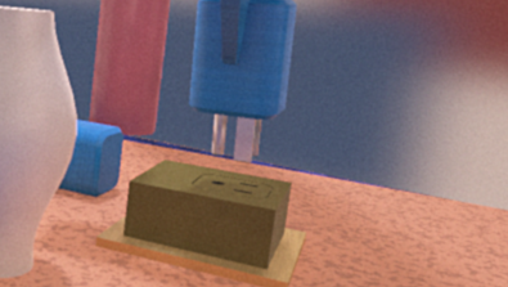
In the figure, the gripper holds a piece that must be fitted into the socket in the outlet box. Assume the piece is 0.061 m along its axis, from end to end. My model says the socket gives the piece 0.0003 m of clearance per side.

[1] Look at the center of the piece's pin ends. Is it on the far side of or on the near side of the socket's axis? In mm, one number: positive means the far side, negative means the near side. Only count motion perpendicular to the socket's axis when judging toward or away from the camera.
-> -2.9
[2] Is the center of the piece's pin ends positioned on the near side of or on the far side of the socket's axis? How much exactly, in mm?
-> 2.9 mm to the near side
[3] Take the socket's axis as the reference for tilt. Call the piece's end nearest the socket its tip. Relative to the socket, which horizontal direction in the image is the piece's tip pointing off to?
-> Right
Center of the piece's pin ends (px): [232, 156]
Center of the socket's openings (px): [232, 185]
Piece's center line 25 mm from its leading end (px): [238, 93]
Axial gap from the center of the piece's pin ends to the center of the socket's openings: 12.3 mm
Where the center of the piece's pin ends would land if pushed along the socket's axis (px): [228, 186]
